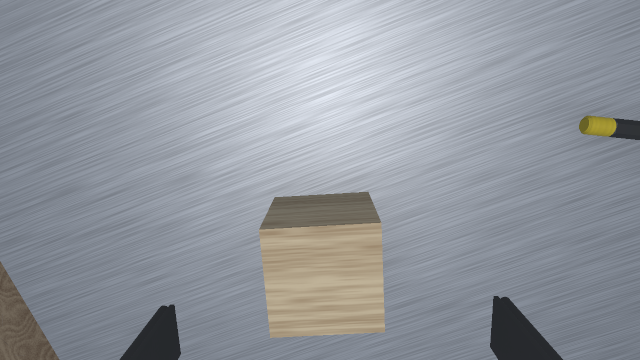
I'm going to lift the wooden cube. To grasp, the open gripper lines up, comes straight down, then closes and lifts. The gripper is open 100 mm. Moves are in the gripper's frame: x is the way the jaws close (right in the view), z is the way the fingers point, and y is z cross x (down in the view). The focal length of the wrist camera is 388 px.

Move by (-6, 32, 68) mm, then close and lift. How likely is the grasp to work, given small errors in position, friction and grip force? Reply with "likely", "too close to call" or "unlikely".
too close to call

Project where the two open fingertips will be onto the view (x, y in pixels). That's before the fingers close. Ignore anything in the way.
(223, 306) and (420, 301)
